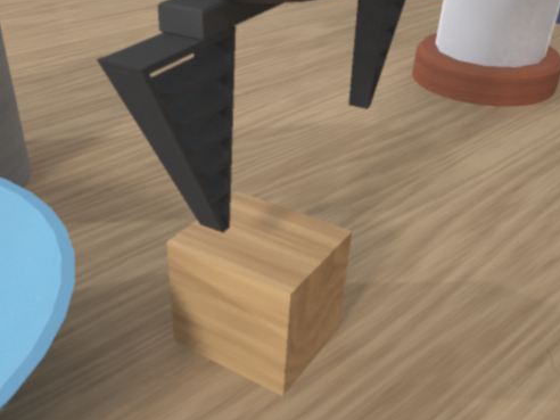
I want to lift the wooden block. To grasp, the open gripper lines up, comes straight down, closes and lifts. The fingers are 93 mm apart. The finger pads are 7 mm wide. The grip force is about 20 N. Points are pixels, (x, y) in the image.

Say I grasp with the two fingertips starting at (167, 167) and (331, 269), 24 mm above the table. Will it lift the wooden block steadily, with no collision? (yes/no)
no
